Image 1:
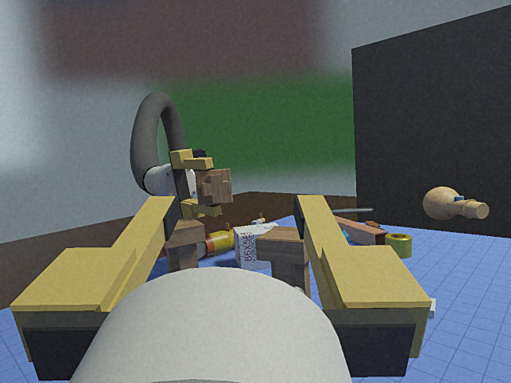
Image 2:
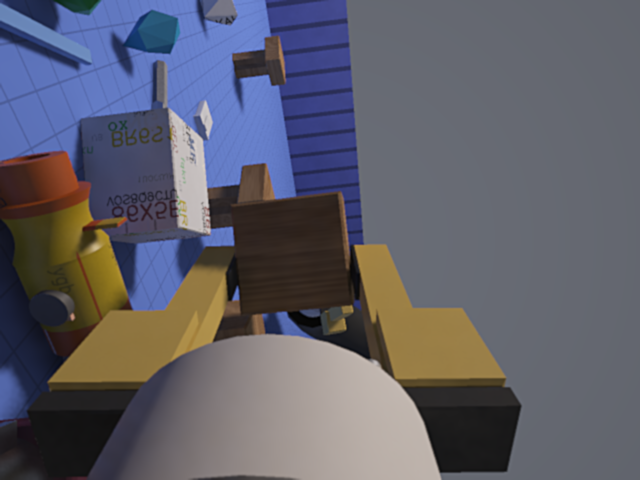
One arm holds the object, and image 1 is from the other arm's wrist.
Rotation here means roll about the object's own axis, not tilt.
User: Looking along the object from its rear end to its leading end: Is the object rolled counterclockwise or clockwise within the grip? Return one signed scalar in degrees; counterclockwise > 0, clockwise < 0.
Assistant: +6
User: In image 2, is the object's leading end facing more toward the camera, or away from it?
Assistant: Away
